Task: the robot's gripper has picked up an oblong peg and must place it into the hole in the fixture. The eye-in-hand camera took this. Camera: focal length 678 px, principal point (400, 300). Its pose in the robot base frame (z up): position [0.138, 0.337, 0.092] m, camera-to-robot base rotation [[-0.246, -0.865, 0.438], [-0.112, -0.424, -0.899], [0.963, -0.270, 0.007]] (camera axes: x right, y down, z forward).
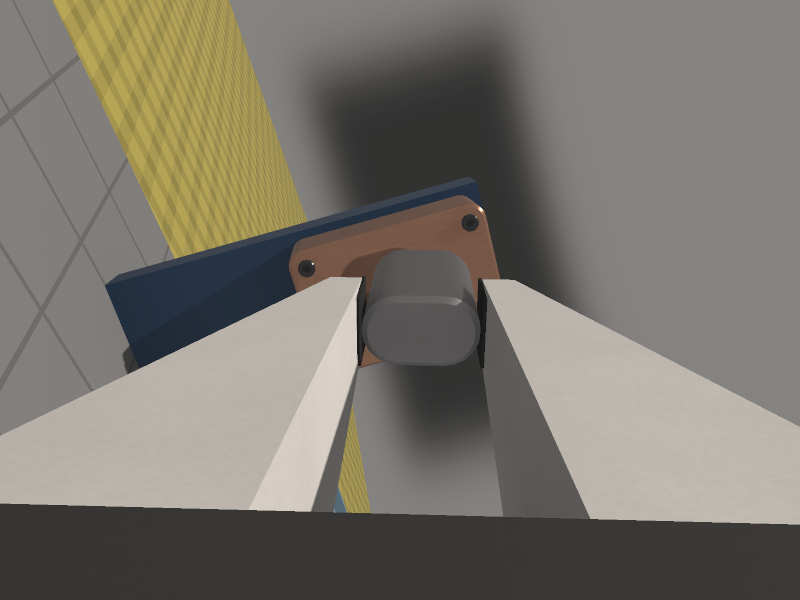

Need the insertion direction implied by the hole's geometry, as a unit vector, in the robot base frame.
[0.69, -0.73, 0.00]
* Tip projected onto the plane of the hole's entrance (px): (409, 249)
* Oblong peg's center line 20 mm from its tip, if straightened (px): (432, 299)
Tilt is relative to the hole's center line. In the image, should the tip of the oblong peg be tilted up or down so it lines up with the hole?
down
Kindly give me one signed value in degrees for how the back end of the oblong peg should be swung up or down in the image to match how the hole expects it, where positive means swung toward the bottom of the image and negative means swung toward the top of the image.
-2°
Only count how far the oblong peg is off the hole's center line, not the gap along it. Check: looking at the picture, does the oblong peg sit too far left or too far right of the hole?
Too far right
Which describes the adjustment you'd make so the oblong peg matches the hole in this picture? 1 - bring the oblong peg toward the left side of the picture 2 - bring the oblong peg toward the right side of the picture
1
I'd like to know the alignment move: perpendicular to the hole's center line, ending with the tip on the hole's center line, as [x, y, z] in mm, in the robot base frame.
[-5.1, -4.8, -10.8]
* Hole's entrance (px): (381, 280)
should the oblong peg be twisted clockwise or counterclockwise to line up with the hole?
counterclockwise
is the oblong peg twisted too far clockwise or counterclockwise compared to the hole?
clockwise
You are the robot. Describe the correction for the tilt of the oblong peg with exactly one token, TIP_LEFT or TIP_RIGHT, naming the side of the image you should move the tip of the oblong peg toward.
TIP_LEFT
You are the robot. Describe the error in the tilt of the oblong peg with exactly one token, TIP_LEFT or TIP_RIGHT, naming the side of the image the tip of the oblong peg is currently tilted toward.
TIP_RIGHT
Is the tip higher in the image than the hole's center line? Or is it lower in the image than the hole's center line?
Higher
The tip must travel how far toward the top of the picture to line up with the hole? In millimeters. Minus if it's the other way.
-9.5
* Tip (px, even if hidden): (421, 277)
